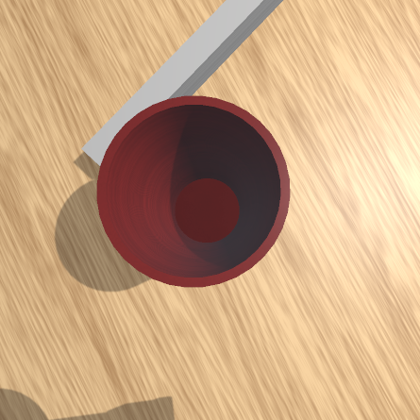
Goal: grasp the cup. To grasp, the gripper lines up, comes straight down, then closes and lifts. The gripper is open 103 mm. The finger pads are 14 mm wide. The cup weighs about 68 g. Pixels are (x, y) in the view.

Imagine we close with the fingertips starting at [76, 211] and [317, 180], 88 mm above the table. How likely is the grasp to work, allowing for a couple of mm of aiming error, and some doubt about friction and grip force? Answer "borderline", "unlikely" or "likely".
likely
